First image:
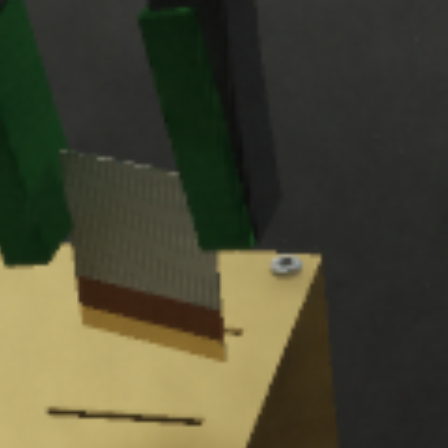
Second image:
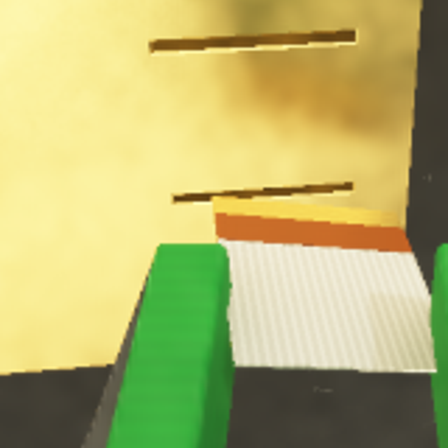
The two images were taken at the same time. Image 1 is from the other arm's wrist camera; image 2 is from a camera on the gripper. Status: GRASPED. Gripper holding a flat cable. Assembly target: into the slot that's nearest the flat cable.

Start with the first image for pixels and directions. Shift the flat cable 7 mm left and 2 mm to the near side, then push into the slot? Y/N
No. Tilt the flat cable's back end 3.0° left, pivoting on its leading end. Roll it 12.6° counterclockwise, as seen from its back end. Then make that move, and guide it straight in.

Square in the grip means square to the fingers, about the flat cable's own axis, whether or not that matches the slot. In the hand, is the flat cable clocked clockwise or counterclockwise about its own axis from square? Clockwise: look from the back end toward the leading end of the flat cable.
clockwise
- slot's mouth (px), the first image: (122, 415)
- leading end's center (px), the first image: (152, 342)
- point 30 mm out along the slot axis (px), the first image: (91, 264)
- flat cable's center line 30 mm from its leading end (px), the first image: (135, 182)
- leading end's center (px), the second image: (306, 206)
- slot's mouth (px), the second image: (264, 194)
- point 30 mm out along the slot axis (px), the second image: (279, 323)
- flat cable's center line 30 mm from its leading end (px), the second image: (346, 350)
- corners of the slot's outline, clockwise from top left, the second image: (173, 196), (352, 183), (352, 192), (174, 204)
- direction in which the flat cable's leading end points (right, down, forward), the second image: [-0.18, -0.66, 0.73]
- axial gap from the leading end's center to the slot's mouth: 12 mm
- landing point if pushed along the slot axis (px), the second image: (298, 162)
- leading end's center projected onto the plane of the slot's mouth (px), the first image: (163, 397)
